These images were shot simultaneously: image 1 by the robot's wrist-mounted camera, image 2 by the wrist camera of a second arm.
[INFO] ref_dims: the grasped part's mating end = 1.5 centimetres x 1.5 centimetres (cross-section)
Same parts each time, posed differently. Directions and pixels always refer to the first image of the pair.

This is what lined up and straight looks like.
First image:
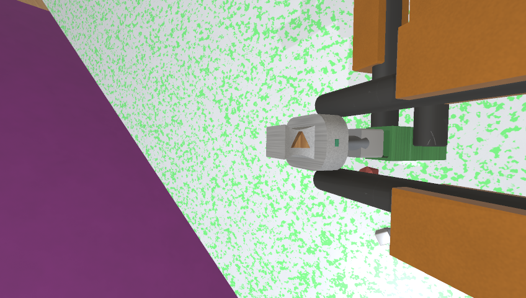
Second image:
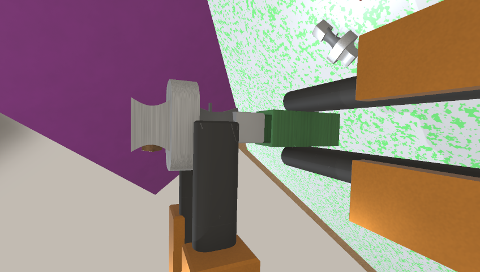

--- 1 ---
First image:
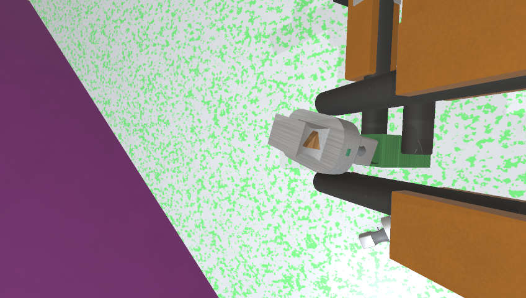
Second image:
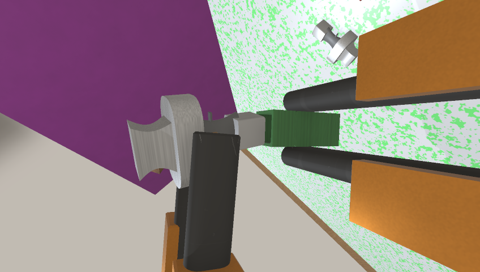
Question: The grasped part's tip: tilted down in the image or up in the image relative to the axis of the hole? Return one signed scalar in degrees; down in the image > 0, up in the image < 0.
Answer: 5
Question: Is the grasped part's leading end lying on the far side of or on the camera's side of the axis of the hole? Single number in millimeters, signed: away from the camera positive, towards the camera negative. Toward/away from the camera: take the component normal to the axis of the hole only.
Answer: 0.1
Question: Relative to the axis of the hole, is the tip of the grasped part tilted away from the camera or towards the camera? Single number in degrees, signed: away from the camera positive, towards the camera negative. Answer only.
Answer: 10
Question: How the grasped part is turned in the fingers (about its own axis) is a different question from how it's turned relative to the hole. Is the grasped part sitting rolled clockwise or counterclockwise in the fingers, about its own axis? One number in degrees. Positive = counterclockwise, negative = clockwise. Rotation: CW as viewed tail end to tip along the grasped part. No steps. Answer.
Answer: -15
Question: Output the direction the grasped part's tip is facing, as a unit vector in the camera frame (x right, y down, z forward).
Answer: [0.81, 0.11, 0.58]

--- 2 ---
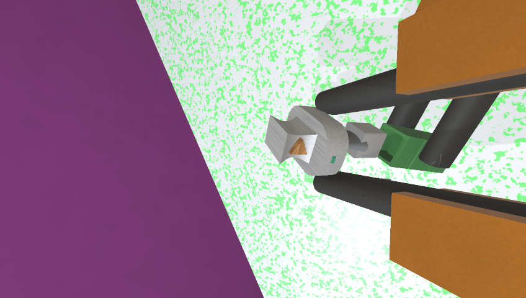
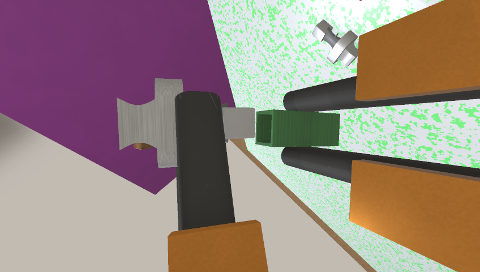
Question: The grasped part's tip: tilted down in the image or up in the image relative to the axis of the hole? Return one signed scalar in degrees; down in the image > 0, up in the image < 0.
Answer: -7
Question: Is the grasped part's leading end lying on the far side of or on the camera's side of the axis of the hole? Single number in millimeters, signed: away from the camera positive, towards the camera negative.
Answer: 2.4
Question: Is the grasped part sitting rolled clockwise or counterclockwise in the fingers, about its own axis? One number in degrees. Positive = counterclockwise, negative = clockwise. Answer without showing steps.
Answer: -27
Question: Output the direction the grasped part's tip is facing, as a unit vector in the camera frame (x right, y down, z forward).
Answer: [0.93, -0.01, 0.37]

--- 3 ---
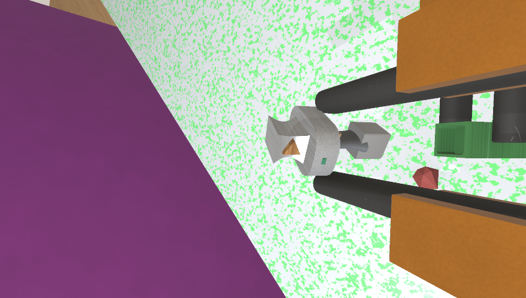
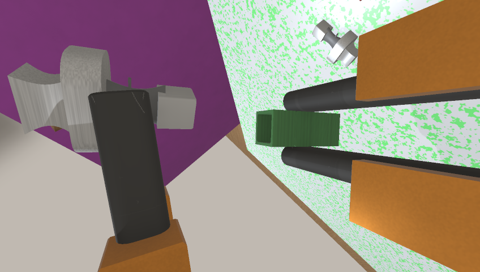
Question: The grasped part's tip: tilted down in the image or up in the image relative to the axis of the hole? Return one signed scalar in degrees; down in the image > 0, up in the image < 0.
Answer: 0
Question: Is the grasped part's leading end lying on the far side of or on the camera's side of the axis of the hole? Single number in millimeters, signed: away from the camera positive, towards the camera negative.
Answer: 8.3
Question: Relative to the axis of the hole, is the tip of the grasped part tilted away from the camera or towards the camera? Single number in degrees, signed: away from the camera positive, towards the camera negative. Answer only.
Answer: 0
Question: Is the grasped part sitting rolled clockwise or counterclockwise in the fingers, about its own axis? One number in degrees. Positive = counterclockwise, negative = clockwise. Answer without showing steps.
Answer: -29
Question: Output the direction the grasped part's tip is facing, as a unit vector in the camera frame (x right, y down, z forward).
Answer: [0.98, 0.00, 0.22]

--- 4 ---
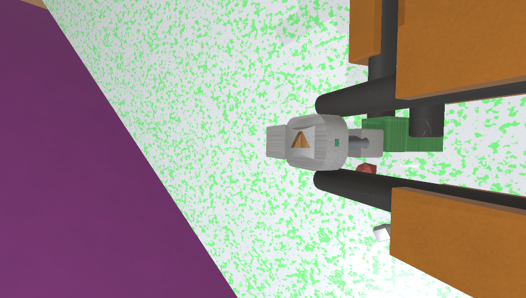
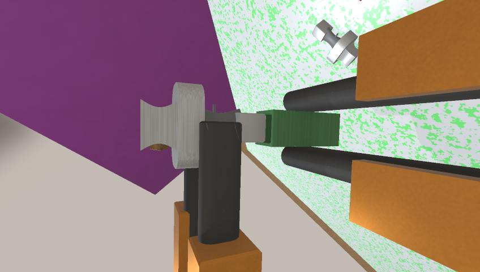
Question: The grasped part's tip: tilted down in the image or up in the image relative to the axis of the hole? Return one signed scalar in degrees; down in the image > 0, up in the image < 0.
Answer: 0
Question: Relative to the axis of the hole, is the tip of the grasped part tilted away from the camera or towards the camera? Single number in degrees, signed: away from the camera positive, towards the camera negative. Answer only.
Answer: 0
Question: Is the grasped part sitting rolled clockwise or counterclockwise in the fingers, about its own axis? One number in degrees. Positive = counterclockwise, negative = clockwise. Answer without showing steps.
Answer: 0
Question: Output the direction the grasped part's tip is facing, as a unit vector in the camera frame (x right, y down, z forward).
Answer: [0.93, -0.01, 0.37]
